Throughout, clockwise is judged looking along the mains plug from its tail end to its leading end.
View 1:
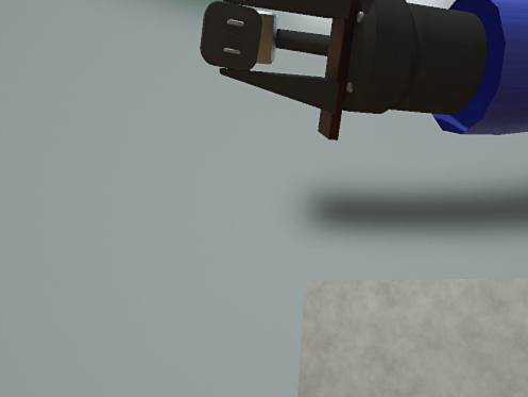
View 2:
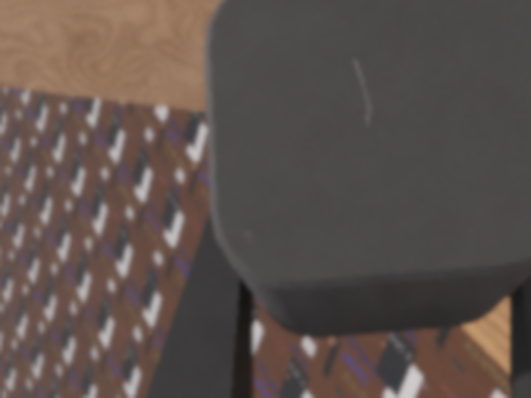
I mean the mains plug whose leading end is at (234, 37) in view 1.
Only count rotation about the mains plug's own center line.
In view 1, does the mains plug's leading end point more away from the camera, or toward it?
Toward
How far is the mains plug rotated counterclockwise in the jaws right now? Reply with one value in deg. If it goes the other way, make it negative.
+4
